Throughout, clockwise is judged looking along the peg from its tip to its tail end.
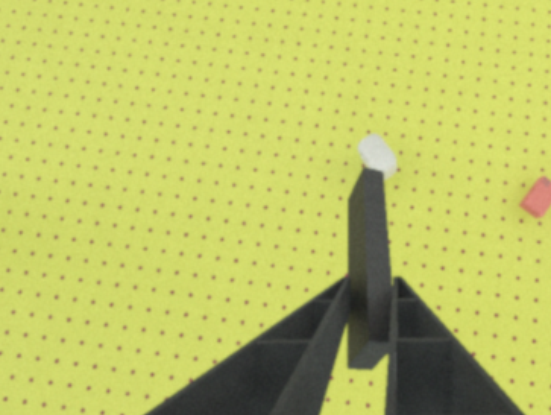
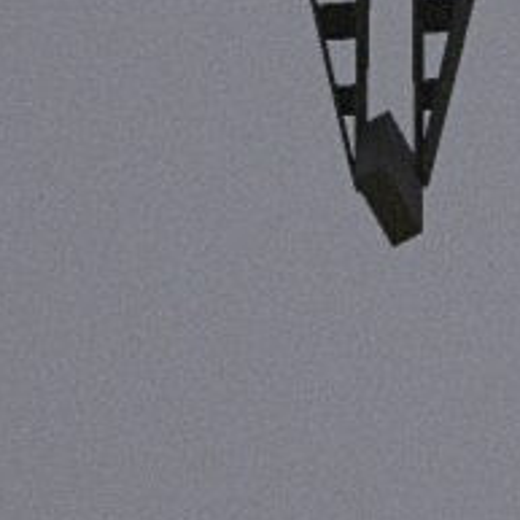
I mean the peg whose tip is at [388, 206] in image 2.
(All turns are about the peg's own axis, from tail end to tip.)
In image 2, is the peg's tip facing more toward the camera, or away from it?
toward

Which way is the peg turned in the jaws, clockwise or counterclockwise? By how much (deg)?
counterclockwise, 23°
